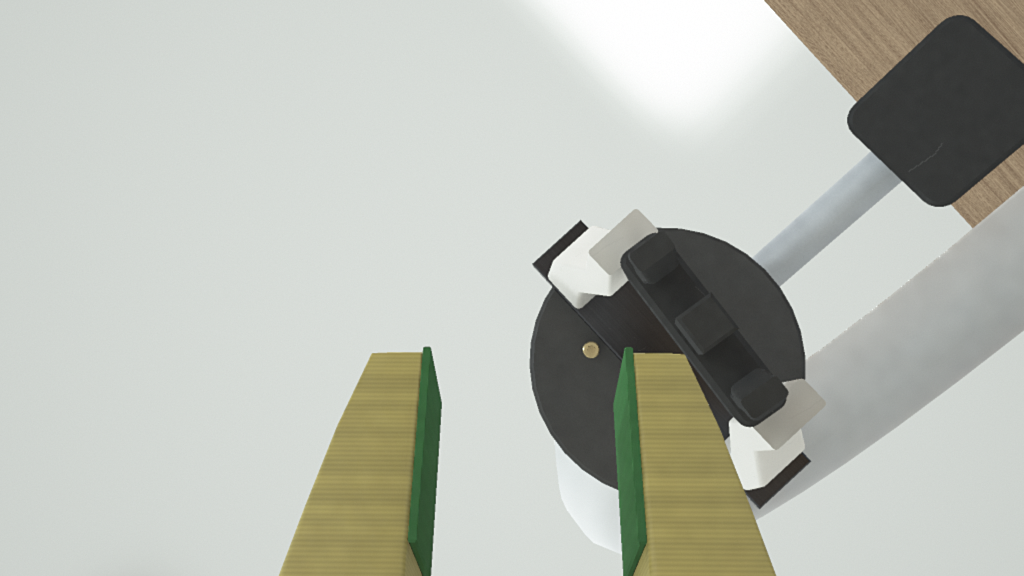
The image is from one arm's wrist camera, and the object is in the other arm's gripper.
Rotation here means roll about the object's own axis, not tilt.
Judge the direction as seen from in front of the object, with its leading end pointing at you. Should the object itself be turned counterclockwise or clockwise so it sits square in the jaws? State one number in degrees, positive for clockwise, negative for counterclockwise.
-6
